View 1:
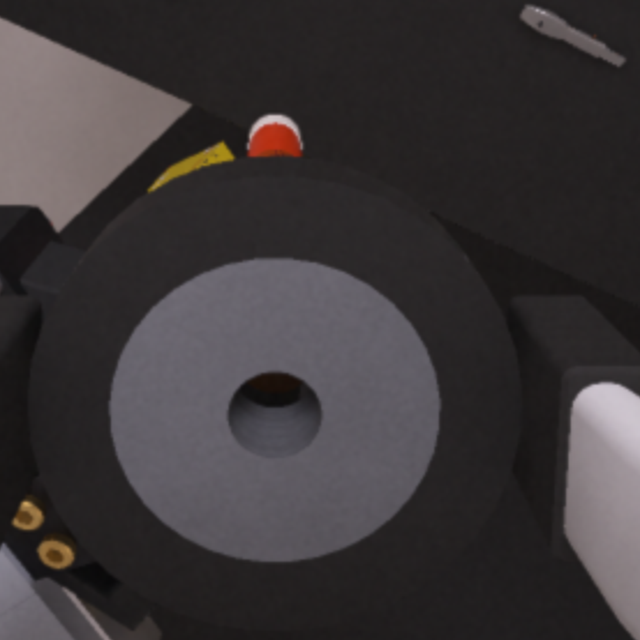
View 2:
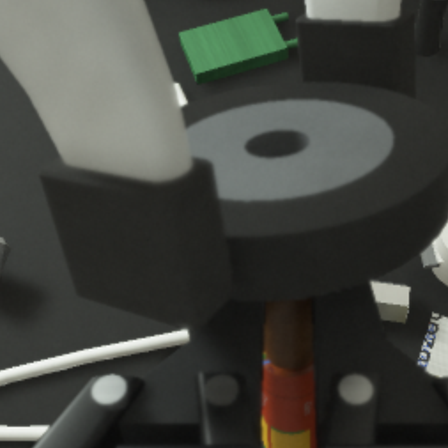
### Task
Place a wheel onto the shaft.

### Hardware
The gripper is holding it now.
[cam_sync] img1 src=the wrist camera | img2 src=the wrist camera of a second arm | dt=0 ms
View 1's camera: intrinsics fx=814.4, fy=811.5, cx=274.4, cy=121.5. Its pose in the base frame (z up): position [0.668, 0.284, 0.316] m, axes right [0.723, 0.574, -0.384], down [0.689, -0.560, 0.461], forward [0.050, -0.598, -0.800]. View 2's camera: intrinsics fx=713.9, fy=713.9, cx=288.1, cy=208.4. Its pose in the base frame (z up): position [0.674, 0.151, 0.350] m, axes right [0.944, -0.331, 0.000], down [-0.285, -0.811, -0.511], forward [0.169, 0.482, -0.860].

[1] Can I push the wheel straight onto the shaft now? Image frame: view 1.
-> No. Swing the wheel's back end 5 degrees farther from the camera, pivoting on its leading end. Then push it straight on.
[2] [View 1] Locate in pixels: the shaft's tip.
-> x=275, y=360
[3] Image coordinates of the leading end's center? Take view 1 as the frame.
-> x=274, y=369
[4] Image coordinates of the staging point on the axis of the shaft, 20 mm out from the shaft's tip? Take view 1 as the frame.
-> x=275, y=467
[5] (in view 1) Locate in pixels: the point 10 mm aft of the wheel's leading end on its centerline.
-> x=274, y=412
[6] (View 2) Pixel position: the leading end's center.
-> x=284, y=202
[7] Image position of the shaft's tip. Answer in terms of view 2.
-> x=286, y=217
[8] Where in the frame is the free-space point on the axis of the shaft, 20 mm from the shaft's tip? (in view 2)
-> x=283, y=105
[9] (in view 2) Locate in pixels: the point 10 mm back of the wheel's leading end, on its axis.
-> x=277, y=147
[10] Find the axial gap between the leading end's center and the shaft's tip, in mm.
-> 2.7 mm
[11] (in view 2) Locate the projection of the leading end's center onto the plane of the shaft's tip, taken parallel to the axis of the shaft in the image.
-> x=284, y=216
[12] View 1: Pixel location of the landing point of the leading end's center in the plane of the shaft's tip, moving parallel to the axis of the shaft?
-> x=274, y=357
